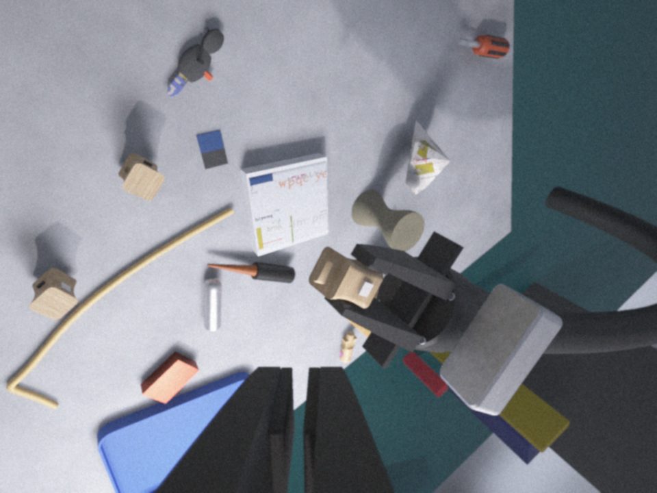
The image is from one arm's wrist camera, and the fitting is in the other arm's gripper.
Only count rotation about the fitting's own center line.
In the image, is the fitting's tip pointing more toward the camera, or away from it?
Toward
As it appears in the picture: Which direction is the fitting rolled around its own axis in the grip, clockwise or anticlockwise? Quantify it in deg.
Anticlockwise, 4°
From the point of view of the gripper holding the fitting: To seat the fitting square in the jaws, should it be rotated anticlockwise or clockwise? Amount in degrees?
Anticlockwise, 4°
